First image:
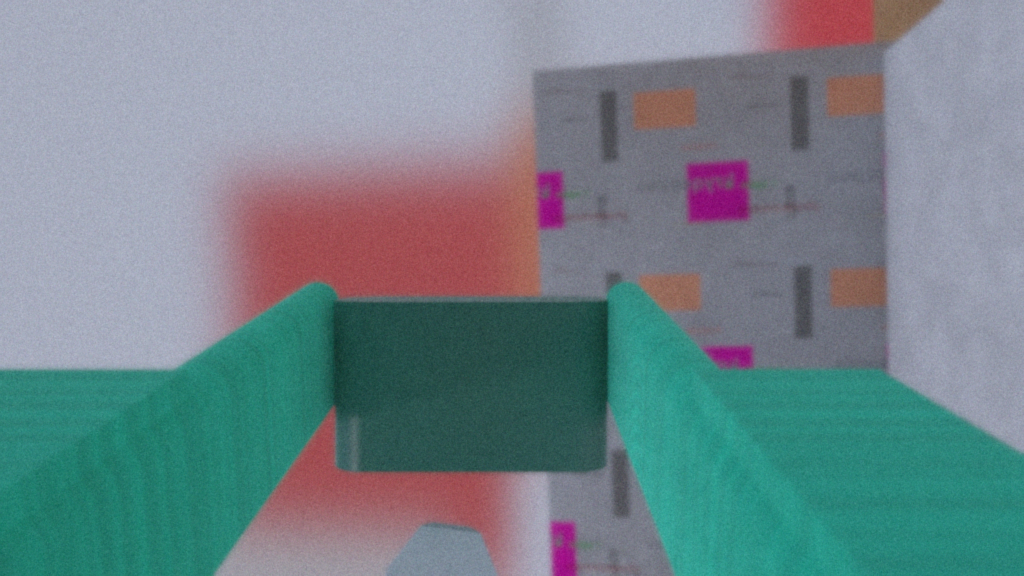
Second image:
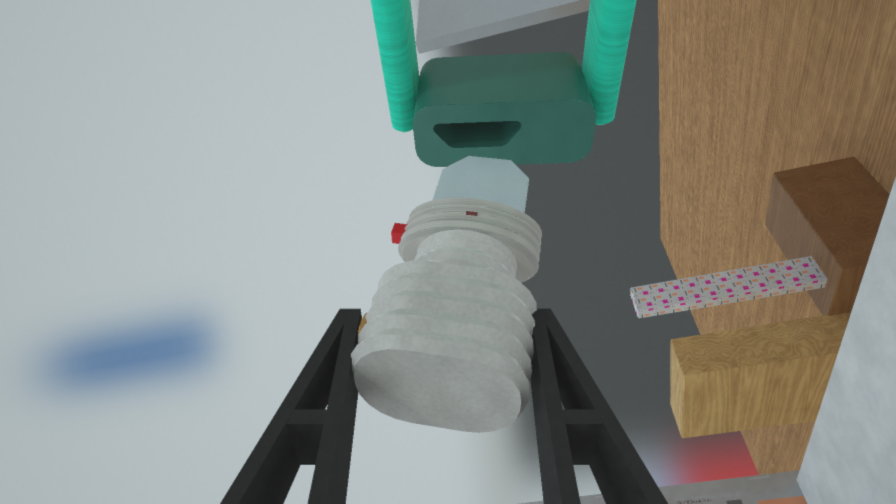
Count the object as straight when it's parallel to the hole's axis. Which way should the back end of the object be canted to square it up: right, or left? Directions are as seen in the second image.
It should be canted right.
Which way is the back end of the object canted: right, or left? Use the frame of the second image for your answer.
It's canted left.
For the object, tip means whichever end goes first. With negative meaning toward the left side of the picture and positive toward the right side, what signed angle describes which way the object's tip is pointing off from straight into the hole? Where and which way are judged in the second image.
+9°
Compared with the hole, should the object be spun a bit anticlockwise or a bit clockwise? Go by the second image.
anticlockwise
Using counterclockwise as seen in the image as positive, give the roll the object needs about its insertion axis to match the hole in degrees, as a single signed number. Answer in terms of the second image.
4
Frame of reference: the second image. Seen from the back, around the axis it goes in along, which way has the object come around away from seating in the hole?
Clockwise
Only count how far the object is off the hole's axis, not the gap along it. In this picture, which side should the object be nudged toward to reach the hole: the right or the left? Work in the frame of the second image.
It should be nudged toward the left.
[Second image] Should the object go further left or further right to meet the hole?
left
